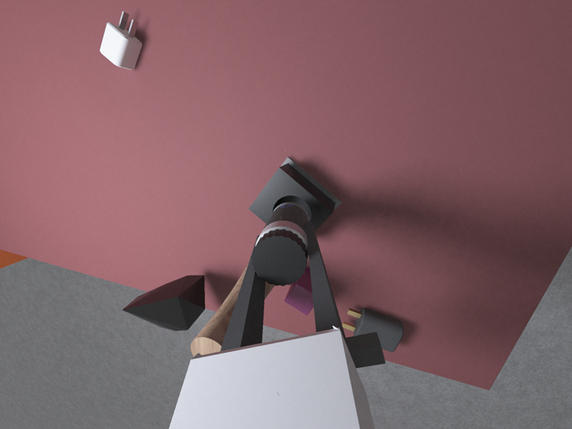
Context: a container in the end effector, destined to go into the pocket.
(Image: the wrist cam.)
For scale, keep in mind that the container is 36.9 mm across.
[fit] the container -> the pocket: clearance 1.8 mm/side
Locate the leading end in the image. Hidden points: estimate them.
[290, 220]

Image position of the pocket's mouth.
[291, 215]

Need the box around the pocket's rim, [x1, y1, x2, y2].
[272, 195, 311, 233]

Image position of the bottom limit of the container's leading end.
[290, 235]

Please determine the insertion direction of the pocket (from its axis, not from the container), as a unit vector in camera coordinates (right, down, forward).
[0.27, -0.32, 0.91]

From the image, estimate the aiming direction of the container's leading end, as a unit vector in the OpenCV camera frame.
[0.10, -0.28, 0.95]

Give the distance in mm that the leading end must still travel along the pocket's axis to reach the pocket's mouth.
8.1 mm

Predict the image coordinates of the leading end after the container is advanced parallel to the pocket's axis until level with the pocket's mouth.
[292, 217]

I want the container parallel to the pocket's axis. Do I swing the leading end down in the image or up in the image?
Up

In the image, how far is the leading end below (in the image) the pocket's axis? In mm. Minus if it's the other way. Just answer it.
+2.3

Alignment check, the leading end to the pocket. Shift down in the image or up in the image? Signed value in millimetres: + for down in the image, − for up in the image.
-2.3

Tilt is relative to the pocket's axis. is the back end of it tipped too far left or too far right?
right

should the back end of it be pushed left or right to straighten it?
left
